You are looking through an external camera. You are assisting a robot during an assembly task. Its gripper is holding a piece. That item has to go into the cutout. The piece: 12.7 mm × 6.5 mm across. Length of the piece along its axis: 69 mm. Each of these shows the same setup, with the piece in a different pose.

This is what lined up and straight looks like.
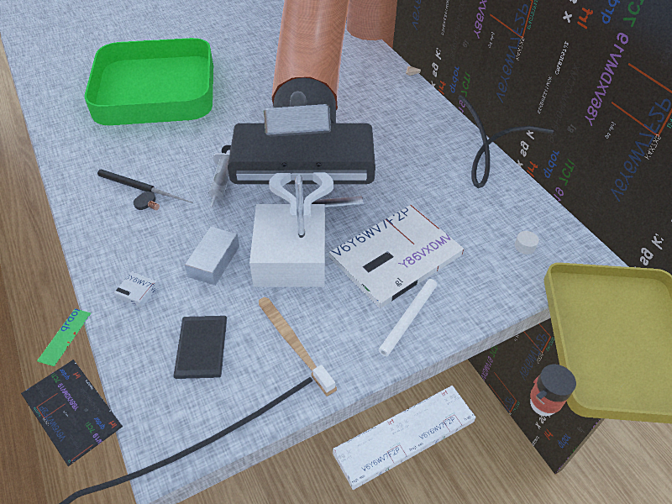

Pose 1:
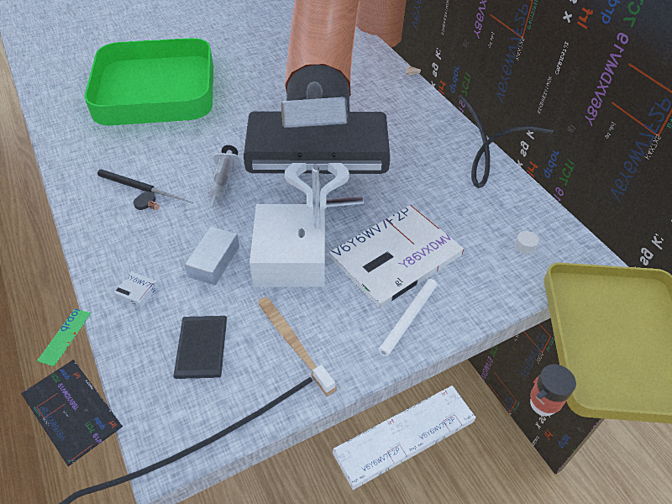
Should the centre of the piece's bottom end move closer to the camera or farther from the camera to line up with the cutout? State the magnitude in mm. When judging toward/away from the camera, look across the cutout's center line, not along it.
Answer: closer, 6 mm

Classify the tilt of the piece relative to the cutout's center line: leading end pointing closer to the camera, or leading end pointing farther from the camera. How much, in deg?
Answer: closer, 8°

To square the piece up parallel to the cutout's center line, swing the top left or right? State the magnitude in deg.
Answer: 0°
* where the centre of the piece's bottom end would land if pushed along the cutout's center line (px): (317, 227)

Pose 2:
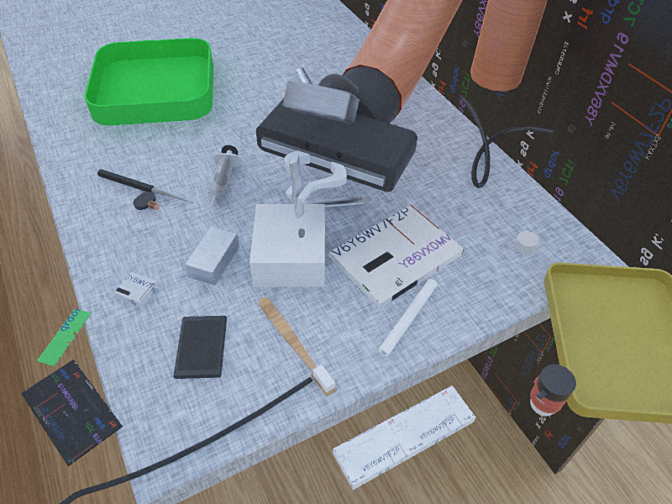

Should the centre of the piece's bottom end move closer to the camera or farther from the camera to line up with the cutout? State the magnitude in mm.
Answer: farther, 3 mm

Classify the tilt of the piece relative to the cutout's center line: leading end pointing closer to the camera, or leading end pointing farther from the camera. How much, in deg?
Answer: 0°

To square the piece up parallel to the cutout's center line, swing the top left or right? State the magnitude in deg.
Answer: right, 2°
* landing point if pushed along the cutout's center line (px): (301, 234)

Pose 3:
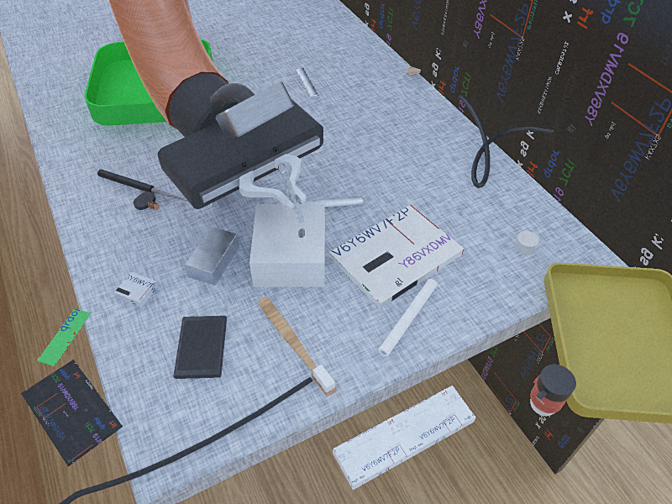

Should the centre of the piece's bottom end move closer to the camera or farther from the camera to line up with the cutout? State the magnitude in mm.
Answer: farther, 10 mm

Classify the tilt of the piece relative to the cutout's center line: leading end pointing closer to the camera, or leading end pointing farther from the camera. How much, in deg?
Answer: farther, 3°

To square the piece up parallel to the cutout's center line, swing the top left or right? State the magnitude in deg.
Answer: right, 11°
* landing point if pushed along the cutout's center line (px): (301, 240)

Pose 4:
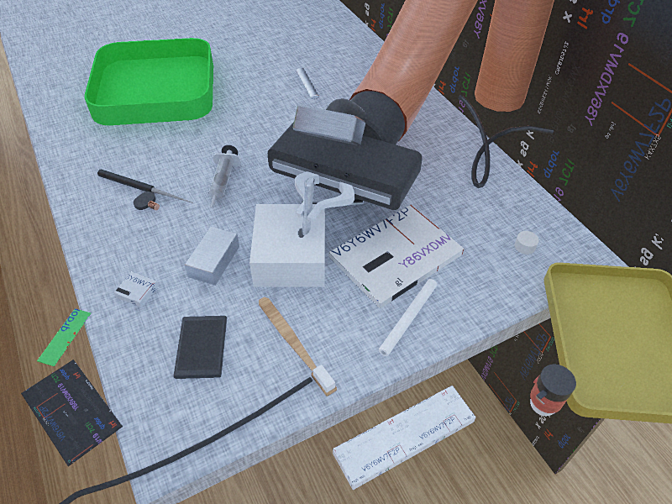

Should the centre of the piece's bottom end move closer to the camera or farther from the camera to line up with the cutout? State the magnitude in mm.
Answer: closer, 1 mm

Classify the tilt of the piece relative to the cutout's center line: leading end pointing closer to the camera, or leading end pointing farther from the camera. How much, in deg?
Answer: farther, 2°

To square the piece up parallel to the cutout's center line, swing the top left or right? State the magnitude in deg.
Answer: left, 5°
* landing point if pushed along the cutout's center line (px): (306, 231)

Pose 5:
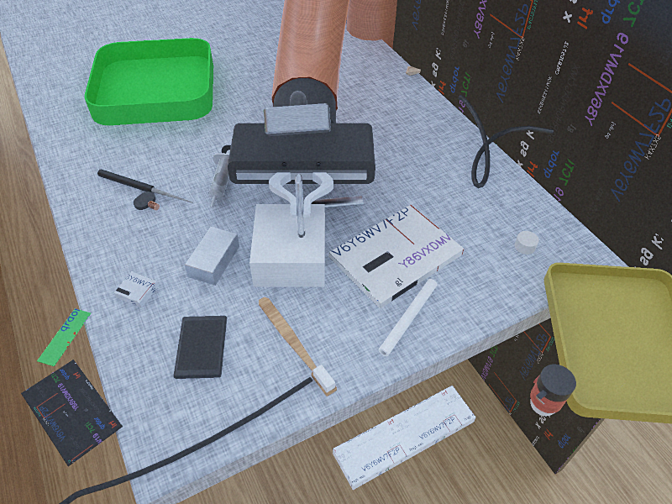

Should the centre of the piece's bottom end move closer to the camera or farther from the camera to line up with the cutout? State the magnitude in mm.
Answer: 0 mm

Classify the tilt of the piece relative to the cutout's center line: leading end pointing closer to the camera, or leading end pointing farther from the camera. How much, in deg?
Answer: 0°

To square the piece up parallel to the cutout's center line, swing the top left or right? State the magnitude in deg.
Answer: 0°
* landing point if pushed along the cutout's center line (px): (301, 232)

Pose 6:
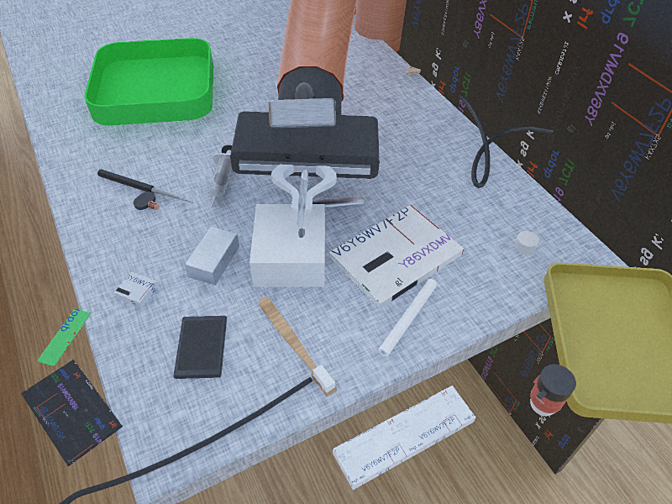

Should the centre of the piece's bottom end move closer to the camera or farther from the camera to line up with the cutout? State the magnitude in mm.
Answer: closer, 4 mm

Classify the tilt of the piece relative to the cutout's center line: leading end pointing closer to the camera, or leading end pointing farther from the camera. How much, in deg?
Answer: farther, 4°

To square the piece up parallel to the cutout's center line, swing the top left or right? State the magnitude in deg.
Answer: left, 6°
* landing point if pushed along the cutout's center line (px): (300, 229)
